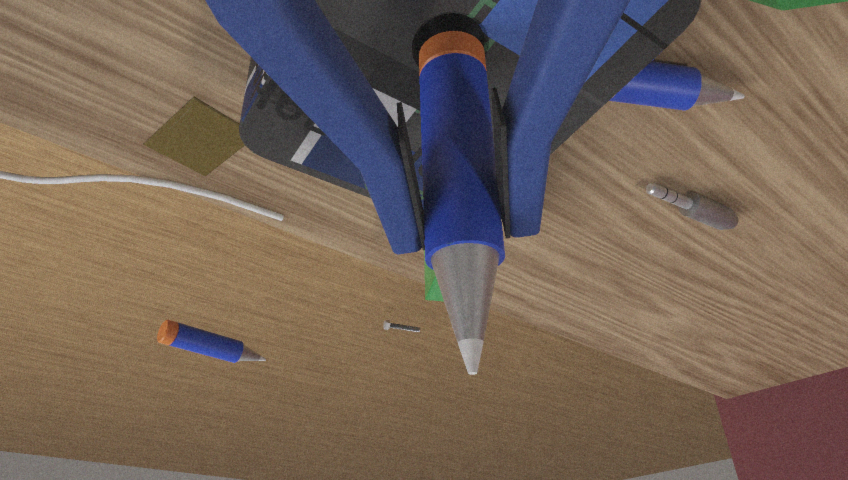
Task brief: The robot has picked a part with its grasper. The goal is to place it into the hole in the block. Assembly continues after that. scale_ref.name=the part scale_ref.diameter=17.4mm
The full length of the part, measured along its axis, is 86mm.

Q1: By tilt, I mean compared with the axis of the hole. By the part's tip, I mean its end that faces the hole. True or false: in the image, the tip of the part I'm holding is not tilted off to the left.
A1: True
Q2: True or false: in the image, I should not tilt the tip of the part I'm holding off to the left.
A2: False
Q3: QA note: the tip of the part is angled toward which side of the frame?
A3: Right
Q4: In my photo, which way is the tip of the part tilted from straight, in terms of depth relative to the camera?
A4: Toward the camera
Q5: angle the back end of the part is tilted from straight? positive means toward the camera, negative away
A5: -10°
